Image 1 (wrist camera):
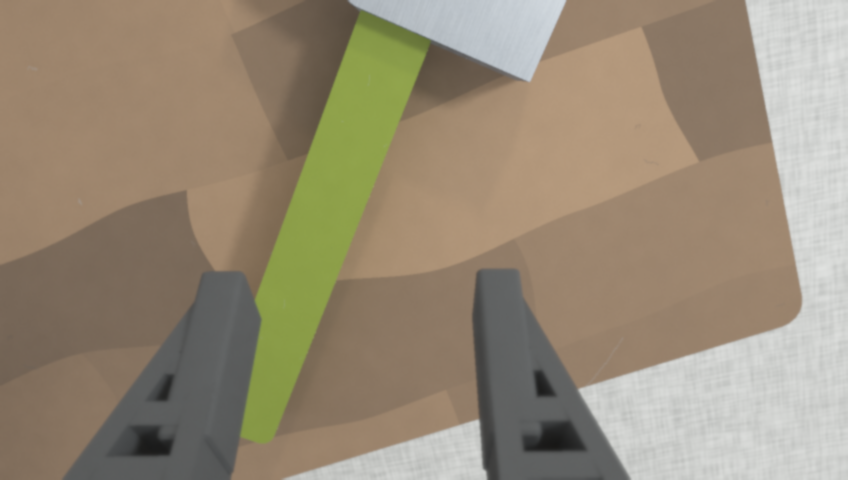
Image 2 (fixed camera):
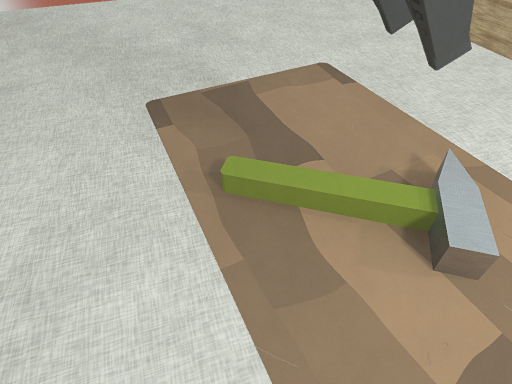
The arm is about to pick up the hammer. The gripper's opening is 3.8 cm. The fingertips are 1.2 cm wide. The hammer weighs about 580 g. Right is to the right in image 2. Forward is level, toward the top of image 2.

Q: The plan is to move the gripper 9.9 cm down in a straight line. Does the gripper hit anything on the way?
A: No
